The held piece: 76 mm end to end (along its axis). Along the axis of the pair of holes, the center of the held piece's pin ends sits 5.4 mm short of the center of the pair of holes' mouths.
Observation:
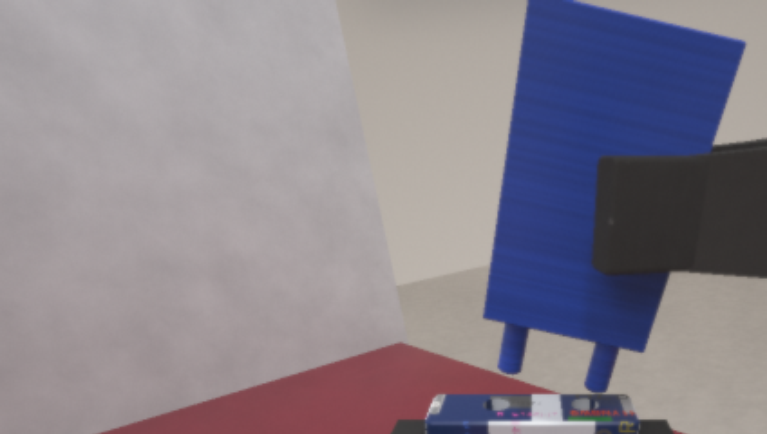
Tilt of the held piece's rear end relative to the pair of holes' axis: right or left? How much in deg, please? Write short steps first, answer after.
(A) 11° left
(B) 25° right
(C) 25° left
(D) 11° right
Leading end at [552, 379]
50 mm back along its center line: [600, 173]
If it were straight, that would be at [556, 168]
The difference has a component of 43.5 px right
At about 4.57 px/mm, that's 43.5 / 4.57 = 9.5 mm
Its rear end leans asin(9.5 / 50) = 11° that way, so its leading end points left
=> D

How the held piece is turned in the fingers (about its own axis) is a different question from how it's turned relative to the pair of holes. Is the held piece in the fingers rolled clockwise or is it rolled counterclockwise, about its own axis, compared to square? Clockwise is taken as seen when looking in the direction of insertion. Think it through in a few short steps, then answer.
Across its leading end, its midline runs from [497, 367] to [606, 391]
Square in the fingers, that would run from [498, 375] to [602, 383]
So it's rolled about 19° clockwise
=> clockwise

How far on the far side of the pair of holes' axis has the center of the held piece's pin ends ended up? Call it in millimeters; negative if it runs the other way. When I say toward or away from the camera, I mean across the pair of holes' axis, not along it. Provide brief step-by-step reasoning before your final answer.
Leading end at [552, 379], pair of holes at [540, 404]
Gap along the axis ≈ 5.4 mm
Pushed straight in, it lands at [551, 397]
Its miss has a component of 6.9 px away from the camera
Scale that way ≈ 1.55 px/mm
Offset = 6.9 / 1.55 = 4.5 mm
=> 4.5

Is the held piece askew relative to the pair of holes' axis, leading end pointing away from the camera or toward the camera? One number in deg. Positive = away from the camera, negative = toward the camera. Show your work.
If it were straight, the held piece would be seen about 68° from end-on
It's seen about 66° from end-on
Its rear end leans 68 - 66 = 2° toward the camera, so its leading end points away from the camera
=> 2

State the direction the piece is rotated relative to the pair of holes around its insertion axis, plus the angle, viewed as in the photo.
clockwise, 5°
